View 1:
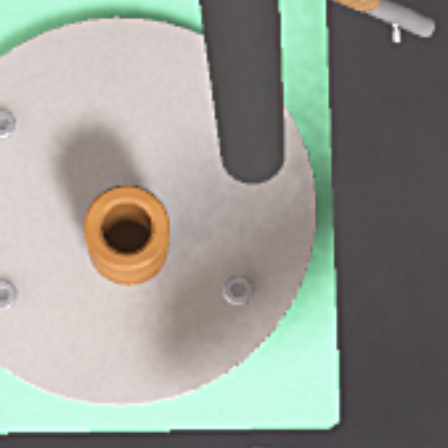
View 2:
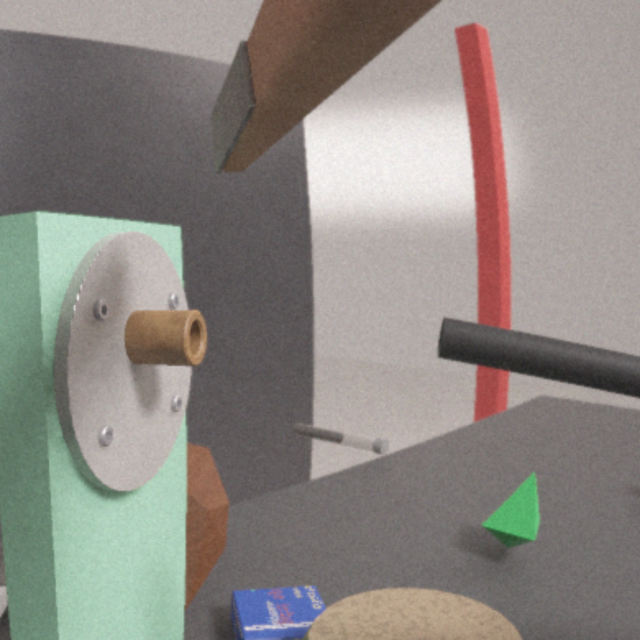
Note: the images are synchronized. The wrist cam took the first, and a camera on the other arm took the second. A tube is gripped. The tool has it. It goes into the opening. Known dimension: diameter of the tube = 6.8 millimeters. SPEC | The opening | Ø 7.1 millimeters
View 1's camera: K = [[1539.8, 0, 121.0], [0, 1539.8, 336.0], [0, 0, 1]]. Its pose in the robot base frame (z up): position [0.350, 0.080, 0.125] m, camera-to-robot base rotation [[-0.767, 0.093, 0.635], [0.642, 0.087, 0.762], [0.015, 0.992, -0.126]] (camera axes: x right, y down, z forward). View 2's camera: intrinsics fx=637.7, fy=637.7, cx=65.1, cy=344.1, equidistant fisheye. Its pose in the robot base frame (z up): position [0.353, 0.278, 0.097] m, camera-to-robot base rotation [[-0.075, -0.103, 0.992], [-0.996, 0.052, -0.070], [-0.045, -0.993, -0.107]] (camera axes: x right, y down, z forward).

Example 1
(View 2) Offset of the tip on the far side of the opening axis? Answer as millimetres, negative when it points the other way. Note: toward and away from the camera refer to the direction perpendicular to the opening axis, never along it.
-14
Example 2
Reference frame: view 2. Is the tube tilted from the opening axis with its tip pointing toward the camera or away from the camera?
Toward
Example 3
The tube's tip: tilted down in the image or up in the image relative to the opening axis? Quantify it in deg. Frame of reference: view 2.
Up, 9°
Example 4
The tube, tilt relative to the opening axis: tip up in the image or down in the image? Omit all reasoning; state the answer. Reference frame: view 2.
Up
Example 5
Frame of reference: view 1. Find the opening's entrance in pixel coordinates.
[126, 226]
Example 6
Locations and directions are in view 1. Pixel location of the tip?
[253, 154]
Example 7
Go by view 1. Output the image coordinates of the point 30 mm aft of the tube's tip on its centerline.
[240, 16]
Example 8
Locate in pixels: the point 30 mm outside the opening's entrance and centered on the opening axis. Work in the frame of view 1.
[121, 176]
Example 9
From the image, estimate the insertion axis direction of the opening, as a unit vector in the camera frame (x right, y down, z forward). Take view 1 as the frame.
[0.02, 0.13, 0.99]
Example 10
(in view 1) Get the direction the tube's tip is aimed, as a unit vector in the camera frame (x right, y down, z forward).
[0.12, 0.28, 0.95]
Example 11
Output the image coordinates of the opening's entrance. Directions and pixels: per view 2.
[196, 338]
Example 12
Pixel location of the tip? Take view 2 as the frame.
[440, 337]
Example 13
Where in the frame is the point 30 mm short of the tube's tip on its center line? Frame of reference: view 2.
[602, 369]
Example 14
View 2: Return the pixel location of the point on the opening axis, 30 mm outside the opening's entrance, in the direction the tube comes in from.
[336, 341]
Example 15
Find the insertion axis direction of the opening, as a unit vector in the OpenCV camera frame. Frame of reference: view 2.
[-0.82, -0.02, 0.57]
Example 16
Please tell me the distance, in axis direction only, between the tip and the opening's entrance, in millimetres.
51 mm
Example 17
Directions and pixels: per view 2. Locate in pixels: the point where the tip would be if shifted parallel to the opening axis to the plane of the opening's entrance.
[168, 332]
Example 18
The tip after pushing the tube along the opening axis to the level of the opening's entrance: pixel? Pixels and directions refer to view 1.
[229, 243]
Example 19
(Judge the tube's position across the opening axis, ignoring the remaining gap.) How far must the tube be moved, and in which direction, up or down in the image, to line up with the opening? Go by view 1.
2 mm up
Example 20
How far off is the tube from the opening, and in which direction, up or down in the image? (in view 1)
2 mm down
